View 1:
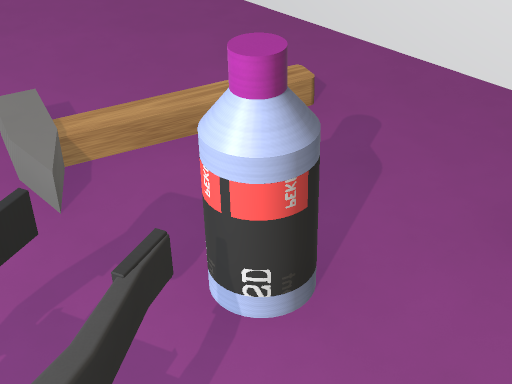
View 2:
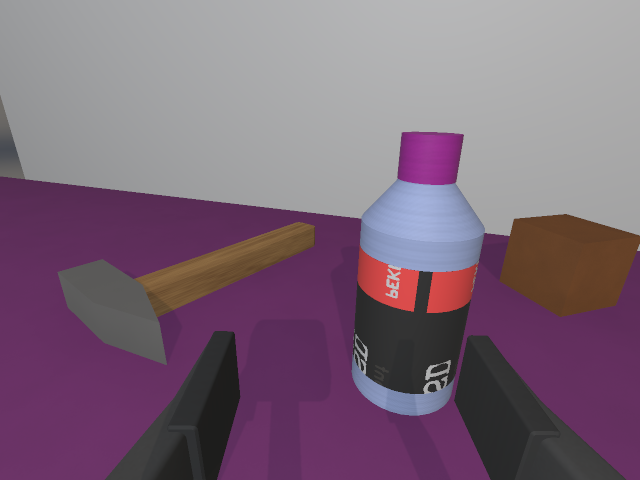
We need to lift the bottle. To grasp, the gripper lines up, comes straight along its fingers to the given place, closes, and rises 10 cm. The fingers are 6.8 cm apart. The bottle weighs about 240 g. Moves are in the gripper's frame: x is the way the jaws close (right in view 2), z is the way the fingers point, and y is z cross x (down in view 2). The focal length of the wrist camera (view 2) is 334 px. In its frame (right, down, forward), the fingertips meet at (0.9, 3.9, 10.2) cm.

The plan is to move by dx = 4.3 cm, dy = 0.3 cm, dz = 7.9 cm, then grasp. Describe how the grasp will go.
It's held firmly, and lifts cleanly.

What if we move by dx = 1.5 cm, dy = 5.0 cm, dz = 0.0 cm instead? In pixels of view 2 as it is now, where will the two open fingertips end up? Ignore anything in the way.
(288, 476) and (477, 479)

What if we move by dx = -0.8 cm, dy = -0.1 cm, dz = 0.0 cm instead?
(212, 363) and (434, 366)

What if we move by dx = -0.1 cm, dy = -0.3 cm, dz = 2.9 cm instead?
(252, 305) and (430, 308)

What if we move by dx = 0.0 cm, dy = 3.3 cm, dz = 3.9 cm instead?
(263, 361) and (413, 364)

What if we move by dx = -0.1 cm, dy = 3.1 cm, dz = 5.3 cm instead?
(264, 339) and (404, 341)

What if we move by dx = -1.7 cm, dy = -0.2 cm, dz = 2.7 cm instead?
(210, 308) and (389, 311)

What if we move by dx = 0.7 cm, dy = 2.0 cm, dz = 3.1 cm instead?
(275, 350) and (439, 353)

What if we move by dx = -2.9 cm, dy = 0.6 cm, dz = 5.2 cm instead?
(201, 294) and (349, 297)
